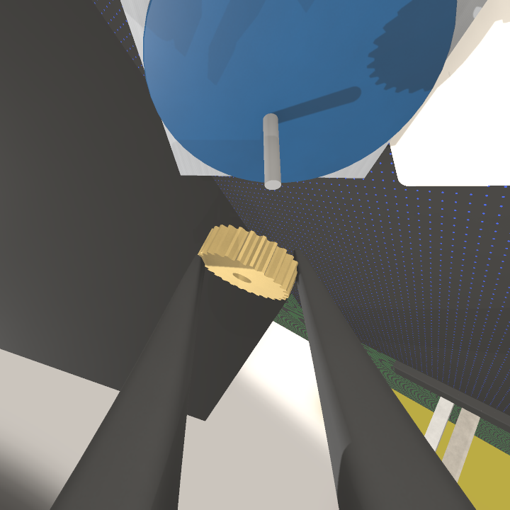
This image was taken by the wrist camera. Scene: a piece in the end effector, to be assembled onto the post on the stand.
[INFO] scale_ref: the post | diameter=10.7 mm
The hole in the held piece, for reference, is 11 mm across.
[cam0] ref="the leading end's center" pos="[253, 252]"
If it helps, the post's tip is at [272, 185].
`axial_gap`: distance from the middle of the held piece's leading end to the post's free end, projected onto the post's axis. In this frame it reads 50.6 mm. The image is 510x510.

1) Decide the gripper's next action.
Tilt the piece's rear end 24° right and 2° farther from the camera, pivoting on its leading end. Move the piece 12.2 mm right and 10.3 mm farther from the camera. Then slide it straight on.
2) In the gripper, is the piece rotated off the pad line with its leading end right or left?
right
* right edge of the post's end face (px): [281, 184]
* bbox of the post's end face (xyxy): [264, 180, 281, 189]
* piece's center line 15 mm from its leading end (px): [242, 276]
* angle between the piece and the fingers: 36°
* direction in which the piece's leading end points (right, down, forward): [0.40, -0.86, 0.33]
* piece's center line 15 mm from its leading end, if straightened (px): [254, 279]
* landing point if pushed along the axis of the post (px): [253, 175]
